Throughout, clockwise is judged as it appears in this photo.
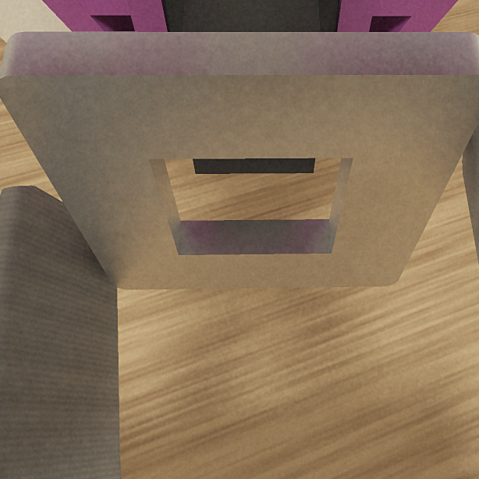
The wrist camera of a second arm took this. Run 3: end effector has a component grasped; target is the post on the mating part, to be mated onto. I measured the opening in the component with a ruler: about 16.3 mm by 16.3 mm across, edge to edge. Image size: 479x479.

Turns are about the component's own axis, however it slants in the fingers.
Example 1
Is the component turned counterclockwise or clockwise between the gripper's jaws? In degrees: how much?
17.9° clockwise
